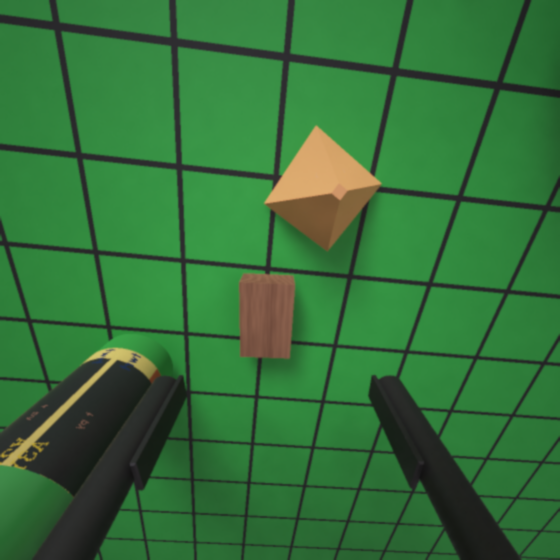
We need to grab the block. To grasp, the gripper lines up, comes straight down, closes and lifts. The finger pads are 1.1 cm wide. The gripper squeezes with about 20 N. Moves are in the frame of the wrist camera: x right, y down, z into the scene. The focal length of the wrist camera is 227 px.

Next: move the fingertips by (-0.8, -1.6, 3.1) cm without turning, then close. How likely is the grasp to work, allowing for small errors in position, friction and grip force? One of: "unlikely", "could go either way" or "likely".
unlikely

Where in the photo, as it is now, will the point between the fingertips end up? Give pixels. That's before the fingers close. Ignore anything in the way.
(264, 330)
